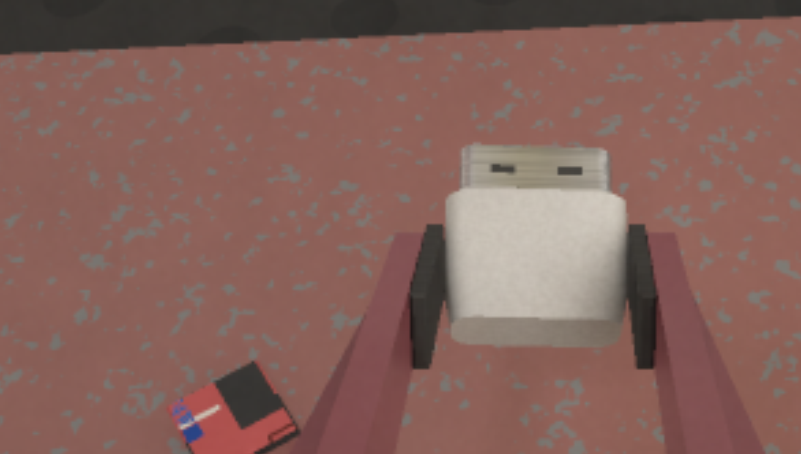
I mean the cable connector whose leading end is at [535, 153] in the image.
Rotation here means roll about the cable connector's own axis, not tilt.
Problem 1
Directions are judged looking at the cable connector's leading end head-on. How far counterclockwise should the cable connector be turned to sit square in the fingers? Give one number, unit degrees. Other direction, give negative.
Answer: -5
